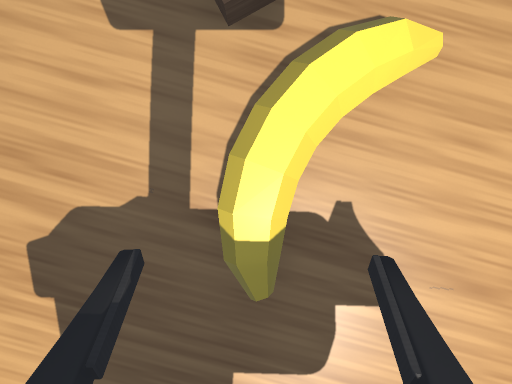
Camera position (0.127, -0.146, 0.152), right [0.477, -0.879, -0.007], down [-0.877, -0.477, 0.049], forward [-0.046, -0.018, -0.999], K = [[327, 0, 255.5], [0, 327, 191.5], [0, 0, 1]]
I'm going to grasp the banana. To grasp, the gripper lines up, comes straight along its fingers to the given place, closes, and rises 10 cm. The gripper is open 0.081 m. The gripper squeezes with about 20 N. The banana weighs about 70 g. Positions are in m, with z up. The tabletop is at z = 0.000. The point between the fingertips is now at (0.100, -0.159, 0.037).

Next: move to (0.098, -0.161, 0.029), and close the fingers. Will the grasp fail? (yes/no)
yes
